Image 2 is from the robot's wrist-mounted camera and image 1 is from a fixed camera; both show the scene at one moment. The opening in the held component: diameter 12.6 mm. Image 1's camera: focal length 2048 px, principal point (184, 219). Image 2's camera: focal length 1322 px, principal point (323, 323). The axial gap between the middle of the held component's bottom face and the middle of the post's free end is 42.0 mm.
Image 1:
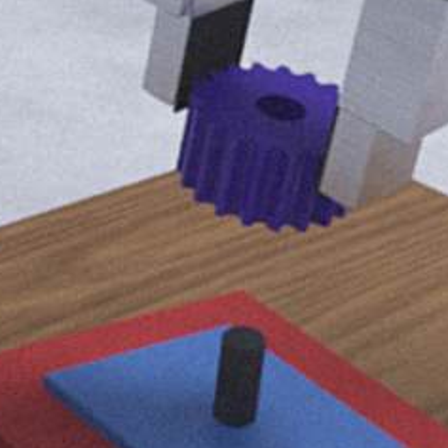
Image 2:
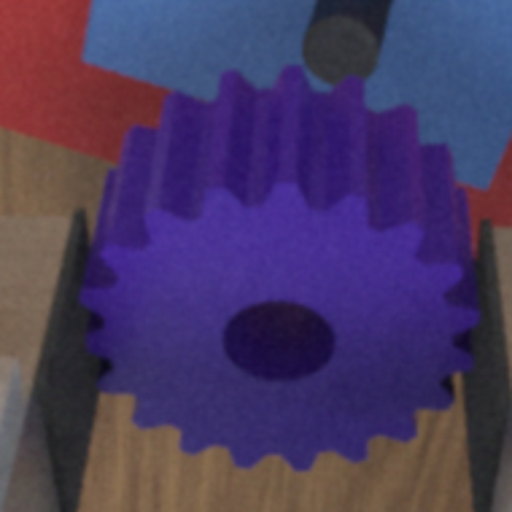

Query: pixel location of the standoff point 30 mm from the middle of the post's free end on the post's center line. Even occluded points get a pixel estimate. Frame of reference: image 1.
(258, 227)
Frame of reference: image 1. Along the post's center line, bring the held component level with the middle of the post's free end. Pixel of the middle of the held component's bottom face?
(244, 332)
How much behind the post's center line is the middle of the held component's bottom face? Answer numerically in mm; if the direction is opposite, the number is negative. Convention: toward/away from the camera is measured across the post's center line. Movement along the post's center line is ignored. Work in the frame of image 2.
-0.6
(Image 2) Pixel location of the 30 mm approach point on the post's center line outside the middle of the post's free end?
(306, 170)
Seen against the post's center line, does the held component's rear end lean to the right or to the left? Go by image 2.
right
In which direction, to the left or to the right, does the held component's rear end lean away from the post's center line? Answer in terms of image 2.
right
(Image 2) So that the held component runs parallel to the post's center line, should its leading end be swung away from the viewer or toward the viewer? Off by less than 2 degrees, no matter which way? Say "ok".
ok
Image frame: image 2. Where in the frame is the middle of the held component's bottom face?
(285, 219)
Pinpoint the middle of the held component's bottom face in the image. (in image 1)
(264, 182)
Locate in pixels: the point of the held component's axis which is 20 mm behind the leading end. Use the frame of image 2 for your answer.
(279, 334)
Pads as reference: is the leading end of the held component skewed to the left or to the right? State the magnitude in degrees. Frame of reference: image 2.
0 degrees
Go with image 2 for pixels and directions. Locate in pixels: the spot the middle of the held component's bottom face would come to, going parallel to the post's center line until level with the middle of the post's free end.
(335, 51)
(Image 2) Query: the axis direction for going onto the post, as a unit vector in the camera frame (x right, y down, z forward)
[0.15, -0.64, 0.75]
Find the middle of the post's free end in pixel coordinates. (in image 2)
(339, 55)
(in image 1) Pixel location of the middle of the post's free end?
(244, 334)
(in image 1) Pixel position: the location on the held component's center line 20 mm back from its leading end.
(280, 112)
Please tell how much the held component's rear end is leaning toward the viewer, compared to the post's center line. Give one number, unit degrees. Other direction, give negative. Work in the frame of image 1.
7
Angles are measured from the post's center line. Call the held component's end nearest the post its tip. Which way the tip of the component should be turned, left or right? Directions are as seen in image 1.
It should be turned to the right.
